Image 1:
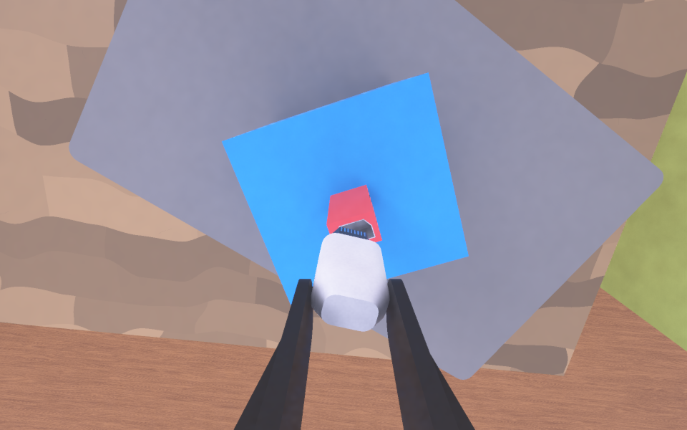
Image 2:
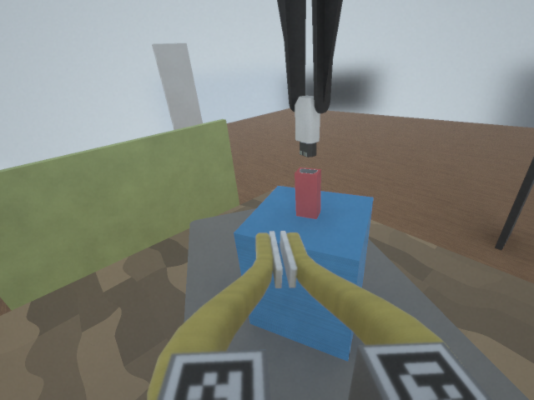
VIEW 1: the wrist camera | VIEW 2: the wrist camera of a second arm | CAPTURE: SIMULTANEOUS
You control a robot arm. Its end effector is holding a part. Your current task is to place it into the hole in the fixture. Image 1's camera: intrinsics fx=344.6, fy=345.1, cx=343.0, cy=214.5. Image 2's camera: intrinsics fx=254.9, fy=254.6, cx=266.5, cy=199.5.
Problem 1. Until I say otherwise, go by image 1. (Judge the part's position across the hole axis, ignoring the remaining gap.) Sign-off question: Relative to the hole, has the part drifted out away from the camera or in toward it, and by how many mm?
In toward the camera, 4 mm
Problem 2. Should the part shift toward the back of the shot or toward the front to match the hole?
Toward the back
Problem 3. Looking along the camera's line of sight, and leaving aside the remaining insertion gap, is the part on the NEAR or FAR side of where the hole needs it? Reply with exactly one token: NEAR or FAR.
NEAR
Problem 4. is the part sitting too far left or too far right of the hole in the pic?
too far left
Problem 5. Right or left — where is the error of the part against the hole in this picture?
Left
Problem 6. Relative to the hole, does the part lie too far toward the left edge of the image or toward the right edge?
It lies too far toward the left edge.
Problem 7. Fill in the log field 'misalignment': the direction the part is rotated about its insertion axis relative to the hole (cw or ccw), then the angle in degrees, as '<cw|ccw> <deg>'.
cw 31
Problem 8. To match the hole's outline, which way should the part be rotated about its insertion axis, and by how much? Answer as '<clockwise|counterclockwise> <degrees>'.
counterclockwise 31
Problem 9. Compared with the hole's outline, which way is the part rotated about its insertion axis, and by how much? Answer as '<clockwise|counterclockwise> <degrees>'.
clockwise 31
